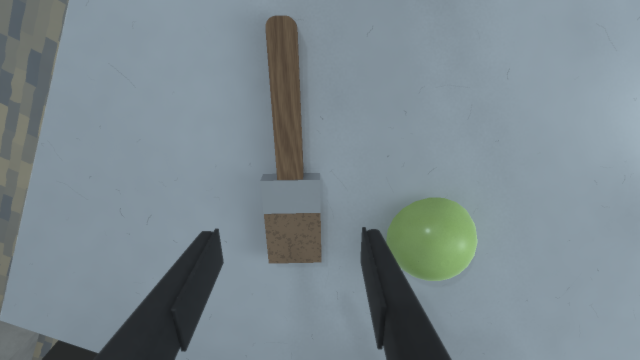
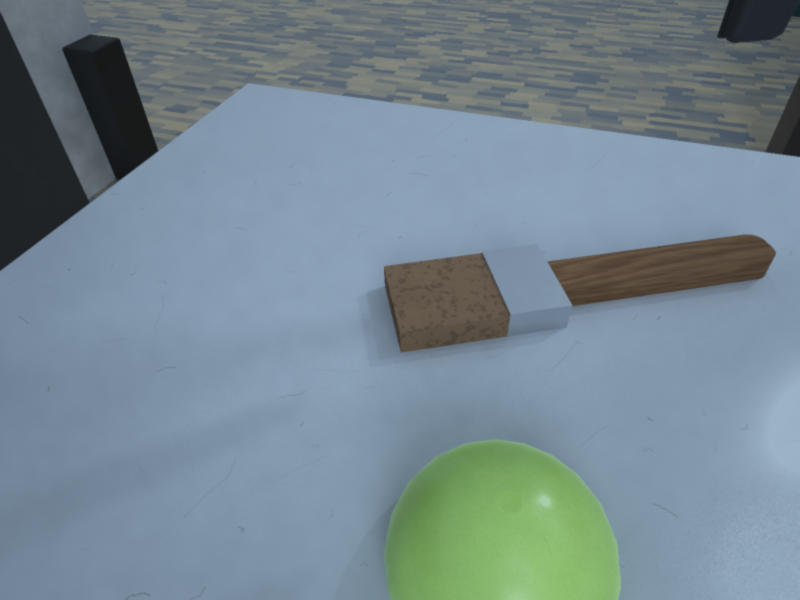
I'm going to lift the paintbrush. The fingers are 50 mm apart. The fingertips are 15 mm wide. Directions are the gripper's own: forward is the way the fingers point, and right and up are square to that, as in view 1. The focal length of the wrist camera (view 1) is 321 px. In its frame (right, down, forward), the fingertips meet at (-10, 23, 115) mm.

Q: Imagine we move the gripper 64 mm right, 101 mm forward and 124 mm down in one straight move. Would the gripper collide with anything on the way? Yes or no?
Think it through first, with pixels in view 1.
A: Path of the gripper's tip: (291, 245) to (387, 301)
Height above the table: 121 mm to 20 mm
Nothing is in the way.
Answer: No

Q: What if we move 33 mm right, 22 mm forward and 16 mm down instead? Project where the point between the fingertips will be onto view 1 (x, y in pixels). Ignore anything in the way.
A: (371, 246)

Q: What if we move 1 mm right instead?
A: (293, 244)
